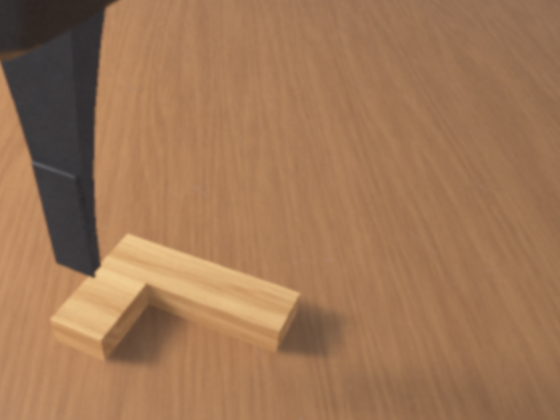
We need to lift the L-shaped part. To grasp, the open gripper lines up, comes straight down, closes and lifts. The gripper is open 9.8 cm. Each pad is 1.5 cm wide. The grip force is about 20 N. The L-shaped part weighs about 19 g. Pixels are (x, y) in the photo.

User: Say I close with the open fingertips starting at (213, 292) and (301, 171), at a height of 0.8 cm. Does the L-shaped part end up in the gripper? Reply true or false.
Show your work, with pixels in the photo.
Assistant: Way in: a finger hits the L-shaped part at (228, 292).
Answer: false
